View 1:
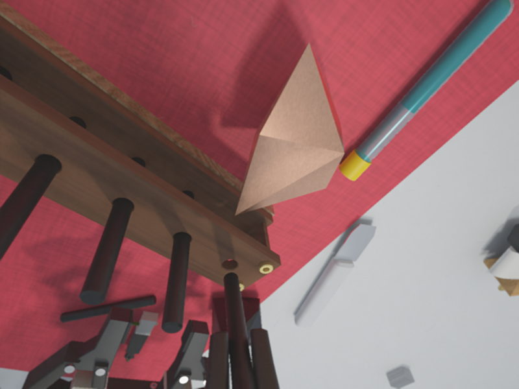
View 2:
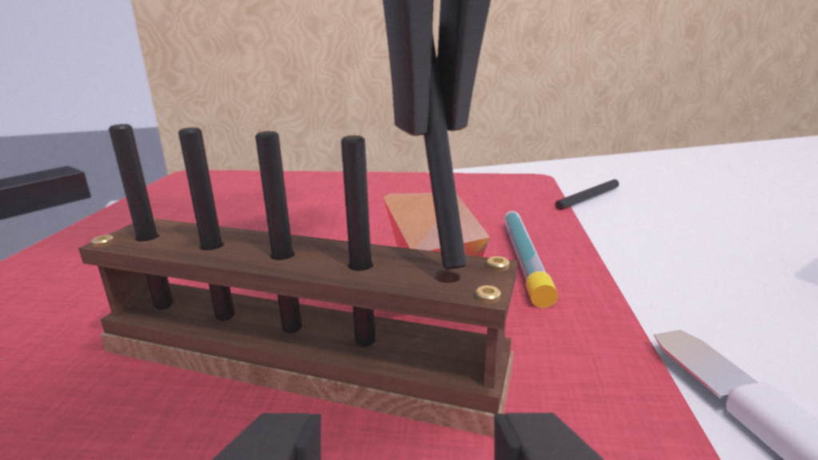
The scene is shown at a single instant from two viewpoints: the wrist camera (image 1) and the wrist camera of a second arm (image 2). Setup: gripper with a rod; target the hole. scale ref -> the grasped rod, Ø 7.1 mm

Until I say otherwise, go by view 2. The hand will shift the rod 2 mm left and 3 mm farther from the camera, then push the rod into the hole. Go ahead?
No. Swing the rod's back end 9 degrees right and 20 degrees closer to the camera, pivoting on its tip. Then make that move, and guide it straight in.
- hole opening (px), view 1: (229, 265)
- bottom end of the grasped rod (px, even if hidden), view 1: (230, 278)
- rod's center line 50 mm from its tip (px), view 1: (240, 361)
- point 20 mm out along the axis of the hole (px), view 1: (231, 302)
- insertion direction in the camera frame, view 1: [-0.10, -0.64, 0.76]
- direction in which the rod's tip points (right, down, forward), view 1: [-0.15, -0.31, 0.94]
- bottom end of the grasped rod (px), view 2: (455, 267)
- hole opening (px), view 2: (447, 276)
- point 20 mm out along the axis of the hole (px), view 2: (448, 214)
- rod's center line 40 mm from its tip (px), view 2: (435, 131)
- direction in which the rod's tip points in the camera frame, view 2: [0.15, 0.99, 0.04]
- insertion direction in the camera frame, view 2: [0.02, 0.92, 0.39]
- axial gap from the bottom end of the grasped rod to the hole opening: 5 mm
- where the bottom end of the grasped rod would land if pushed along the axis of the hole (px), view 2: (454, 281)
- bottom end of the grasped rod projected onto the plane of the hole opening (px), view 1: (230, 270)
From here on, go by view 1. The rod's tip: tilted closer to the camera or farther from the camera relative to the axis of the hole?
farther
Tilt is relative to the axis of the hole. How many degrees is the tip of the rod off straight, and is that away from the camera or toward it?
22°, away from the camera
